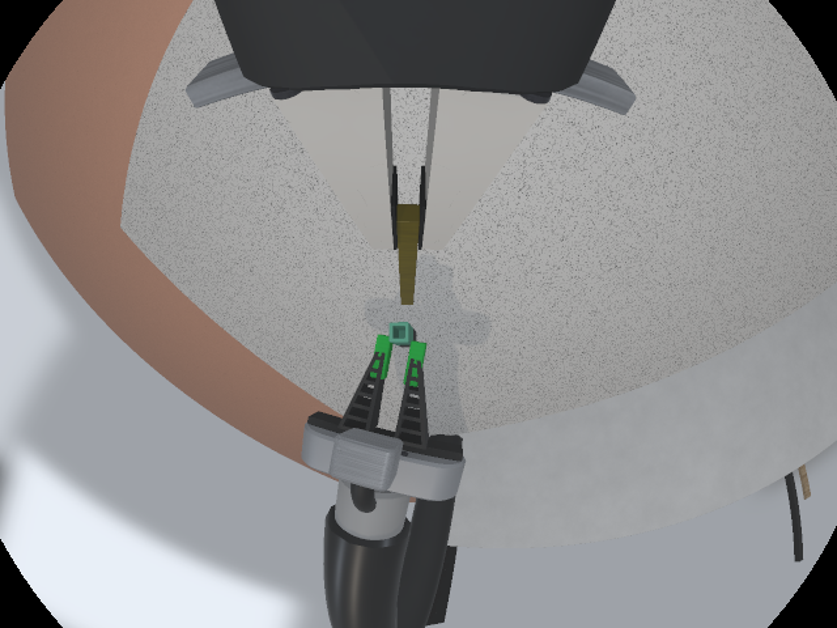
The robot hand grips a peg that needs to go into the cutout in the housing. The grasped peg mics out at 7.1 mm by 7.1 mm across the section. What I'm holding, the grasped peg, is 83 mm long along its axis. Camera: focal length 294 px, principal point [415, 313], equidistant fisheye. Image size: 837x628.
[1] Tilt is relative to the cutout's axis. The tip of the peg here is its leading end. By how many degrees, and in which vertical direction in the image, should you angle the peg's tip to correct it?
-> 5° up
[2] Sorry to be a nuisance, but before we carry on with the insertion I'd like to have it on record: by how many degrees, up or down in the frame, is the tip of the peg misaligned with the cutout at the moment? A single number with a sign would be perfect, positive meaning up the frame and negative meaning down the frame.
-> -5°
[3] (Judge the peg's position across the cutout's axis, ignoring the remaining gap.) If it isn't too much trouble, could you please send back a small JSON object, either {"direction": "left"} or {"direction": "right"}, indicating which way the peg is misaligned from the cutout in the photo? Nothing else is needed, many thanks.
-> {"direction": "right"}
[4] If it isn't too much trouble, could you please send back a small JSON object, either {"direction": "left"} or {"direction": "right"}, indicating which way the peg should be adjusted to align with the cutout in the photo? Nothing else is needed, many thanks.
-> {"direction": "left"}
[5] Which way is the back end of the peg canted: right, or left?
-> It's canted right.
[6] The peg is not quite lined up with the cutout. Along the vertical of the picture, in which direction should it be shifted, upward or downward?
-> Downward
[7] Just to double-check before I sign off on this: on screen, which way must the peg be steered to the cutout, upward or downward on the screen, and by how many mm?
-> Downward, 16.5 mm
